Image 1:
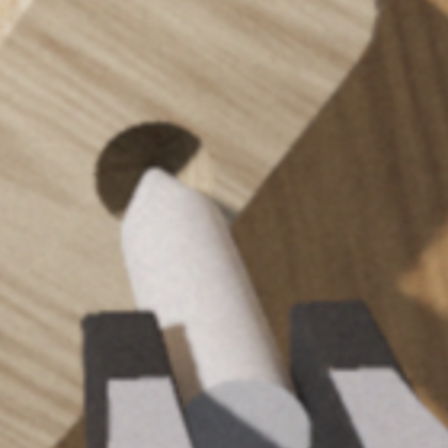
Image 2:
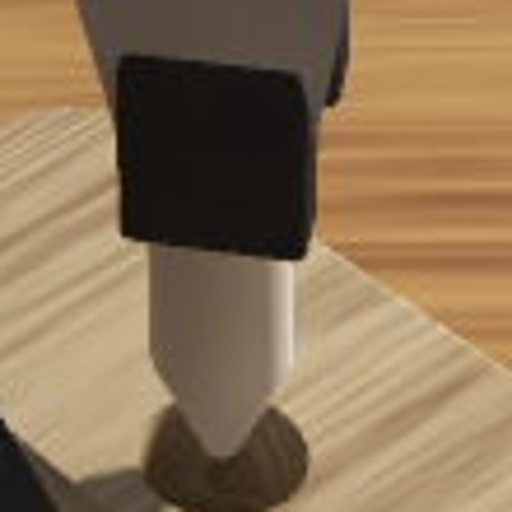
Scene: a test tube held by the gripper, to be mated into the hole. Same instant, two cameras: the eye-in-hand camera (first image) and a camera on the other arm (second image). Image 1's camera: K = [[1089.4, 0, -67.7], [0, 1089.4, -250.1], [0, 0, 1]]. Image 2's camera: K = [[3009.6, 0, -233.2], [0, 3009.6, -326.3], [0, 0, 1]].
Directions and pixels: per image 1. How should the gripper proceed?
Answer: It's lined up and straight, so slide it straight in.
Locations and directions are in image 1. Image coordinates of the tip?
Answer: (155, 180)
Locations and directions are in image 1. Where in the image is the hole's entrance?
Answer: (153, 175)
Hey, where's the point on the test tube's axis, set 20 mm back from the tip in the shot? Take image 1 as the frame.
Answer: (194, 296)
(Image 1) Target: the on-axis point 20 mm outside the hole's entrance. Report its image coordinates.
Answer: (191, 289)
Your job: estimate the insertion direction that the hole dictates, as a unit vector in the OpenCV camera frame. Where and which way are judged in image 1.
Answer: [0.01, -0.19, 0.98]
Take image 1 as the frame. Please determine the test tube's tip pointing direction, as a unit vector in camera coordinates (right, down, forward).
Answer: [0.01, -0.19, 0.98]
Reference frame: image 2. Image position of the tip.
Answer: (221, 445)
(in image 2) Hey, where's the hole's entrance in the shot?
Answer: (221, 454)
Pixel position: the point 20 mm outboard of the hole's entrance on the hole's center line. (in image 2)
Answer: (220, 269)
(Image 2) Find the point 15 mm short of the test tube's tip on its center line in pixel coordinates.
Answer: (220, 308)
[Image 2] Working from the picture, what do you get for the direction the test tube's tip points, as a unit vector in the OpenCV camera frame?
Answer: [0.08, 0.86, 0.50]
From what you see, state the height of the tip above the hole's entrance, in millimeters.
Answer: 1.0
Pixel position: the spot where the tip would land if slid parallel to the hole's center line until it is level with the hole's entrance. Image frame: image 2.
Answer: (221, 454)
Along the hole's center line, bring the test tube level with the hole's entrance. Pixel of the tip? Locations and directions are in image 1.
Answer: (153, 175)
